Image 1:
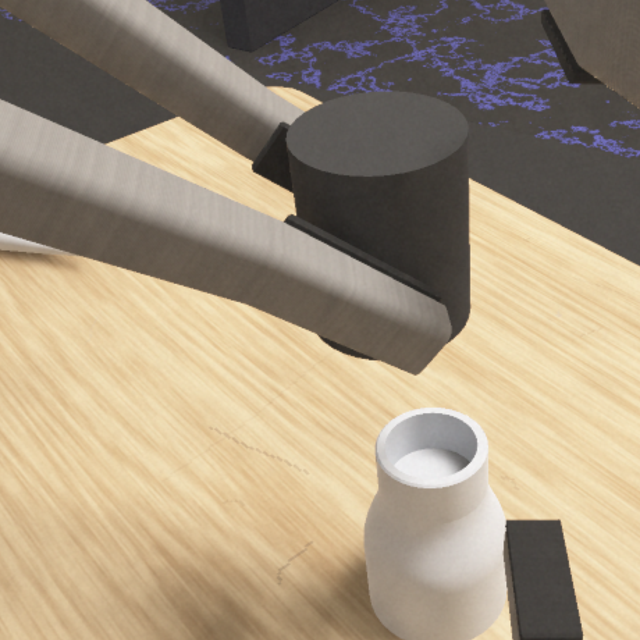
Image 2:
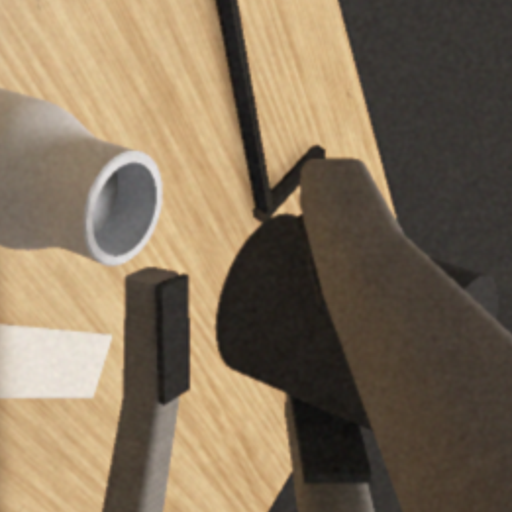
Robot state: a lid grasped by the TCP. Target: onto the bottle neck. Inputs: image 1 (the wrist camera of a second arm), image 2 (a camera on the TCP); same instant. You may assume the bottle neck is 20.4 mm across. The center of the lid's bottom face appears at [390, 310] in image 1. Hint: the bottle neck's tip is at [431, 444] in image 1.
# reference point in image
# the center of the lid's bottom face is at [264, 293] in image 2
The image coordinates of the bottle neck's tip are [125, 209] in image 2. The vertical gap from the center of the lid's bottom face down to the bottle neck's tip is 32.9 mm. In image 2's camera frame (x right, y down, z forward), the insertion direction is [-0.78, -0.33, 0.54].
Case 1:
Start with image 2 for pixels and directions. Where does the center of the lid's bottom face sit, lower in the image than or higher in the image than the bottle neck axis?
Lower
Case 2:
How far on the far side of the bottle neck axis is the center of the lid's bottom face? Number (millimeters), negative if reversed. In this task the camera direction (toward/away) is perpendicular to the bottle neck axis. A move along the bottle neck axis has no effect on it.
-3.6
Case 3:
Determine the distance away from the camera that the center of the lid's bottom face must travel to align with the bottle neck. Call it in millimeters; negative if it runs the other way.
3.6
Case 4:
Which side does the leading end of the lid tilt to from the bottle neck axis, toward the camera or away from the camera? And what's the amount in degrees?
0°
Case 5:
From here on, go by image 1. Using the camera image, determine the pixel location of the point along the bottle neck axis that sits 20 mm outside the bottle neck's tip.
[427, 359]
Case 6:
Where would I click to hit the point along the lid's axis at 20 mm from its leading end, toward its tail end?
[382, 200]
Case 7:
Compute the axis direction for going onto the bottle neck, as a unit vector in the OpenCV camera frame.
[0.05, 0.78, 0.62]
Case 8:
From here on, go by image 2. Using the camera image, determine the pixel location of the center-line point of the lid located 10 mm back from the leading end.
[320, 314]
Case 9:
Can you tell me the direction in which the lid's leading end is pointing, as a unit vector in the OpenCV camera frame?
[-0.78, -0.33, 0.54]
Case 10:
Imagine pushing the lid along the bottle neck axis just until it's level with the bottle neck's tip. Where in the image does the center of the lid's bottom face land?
[103, 233]
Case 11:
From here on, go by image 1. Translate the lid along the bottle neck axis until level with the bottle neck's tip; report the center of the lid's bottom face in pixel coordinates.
[401, 457]
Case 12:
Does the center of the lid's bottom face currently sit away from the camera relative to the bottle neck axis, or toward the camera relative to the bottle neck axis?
Toward
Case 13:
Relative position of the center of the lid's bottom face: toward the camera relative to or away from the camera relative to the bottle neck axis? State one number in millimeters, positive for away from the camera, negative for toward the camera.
-2.9
